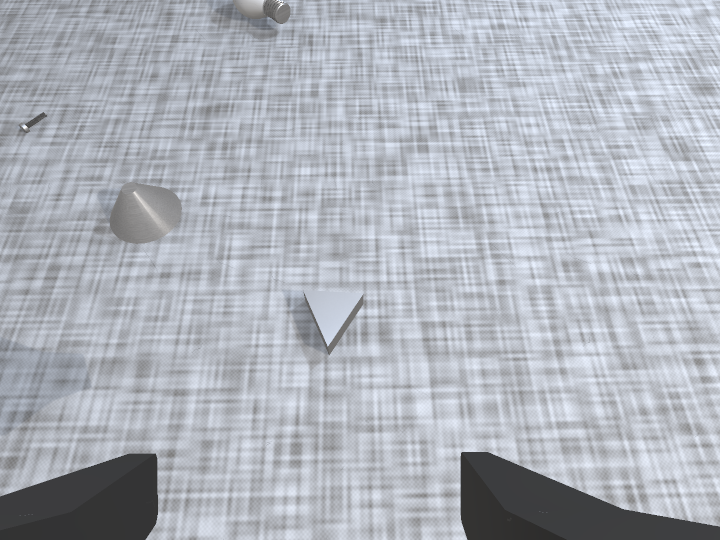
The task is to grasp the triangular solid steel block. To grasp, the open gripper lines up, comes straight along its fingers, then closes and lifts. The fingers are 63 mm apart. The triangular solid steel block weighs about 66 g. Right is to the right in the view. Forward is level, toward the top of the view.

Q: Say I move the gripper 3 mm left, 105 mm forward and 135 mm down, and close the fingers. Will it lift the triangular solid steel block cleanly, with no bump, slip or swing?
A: No

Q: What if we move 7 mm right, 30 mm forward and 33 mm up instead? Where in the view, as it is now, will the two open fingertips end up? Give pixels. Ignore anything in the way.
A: (166, 284) and (517, 283)

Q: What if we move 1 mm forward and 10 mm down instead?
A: (174, 486) and (451, 484)

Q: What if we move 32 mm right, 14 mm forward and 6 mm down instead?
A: (316, 421) and (585, 420)

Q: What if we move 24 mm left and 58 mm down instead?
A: (146, 504) and (348, 503)

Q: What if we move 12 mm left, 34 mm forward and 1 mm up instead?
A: (137, 332) and (398, 331)

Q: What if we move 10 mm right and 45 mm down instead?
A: (248, 501) and (466, 500)

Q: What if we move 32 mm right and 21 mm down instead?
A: (320, 494) and (576, 493)
